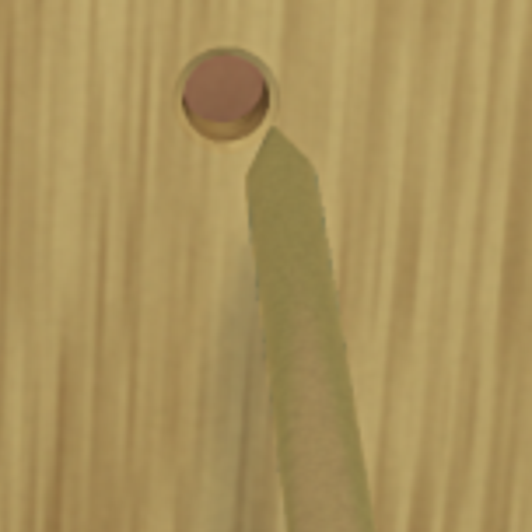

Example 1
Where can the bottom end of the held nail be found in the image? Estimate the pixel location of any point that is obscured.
(273, 131)
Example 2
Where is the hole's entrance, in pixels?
(226, 100)
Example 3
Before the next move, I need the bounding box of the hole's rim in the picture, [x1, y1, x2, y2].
[182, 56, 270, 144]
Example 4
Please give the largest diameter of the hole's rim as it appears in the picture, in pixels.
88
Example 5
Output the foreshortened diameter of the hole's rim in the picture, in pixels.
86
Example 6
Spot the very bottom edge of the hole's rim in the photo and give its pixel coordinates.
(225, 144)
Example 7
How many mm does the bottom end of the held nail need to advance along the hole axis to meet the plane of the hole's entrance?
Unclear when looking along the axis: about 3 to 18 mm. A look from the side would settle it.
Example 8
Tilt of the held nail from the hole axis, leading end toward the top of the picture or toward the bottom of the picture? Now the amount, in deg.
16° up
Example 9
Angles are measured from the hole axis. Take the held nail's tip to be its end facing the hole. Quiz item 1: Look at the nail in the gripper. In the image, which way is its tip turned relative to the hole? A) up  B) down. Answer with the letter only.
A
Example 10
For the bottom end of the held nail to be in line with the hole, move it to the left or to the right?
left
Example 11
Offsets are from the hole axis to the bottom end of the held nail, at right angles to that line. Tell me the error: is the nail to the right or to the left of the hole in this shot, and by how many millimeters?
To the right, 1.9 millimeters
